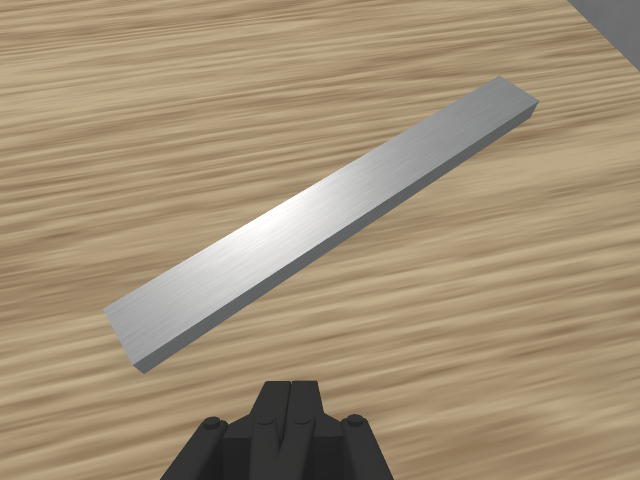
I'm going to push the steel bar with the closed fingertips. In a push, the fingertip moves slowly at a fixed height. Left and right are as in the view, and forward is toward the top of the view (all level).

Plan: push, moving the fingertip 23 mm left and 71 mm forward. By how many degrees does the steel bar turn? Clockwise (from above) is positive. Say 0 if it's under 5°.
13
